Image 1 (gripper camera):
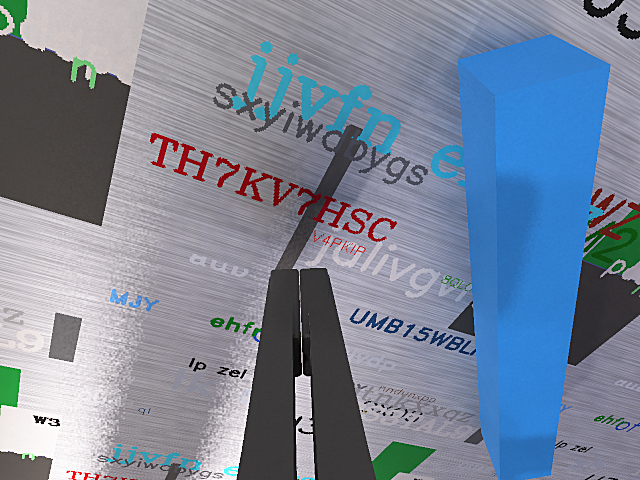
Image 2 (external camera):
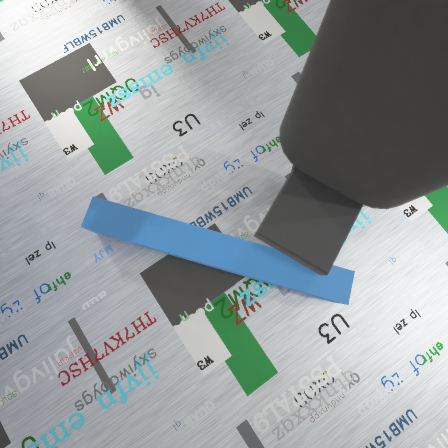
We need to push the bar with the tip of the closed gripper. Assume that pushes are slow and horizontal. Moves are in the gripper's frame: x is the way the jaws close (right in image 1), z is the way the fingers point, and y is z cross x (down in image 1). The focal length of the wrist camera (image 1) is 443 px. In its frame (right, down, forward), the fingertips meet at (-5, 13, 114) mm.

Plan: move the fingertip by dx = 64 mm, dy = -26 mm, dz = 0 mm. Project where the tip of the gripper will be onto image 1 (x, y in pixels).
(576, 196)

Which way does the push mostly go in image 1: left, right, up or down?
right

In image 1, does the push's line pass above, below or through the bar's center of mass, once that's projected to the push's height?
Above it

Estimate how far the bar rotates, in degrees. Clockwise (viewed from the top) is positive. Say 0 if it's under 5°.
18
